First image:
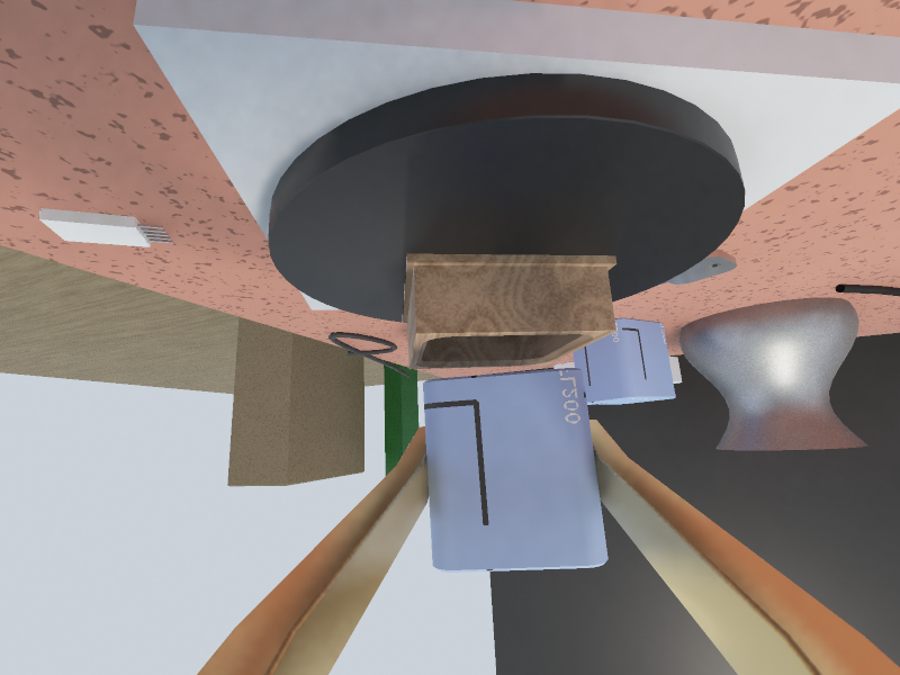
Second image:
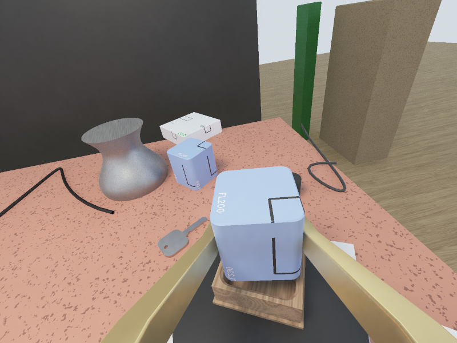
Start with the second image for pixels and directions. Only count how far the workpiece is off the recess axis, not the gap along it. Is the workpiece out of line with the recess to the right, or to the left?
left
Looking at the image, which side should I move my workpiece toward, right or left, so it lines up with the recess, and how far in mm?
Right, 1 mm
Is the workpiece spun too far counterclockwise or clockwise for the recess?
Counterclockwise
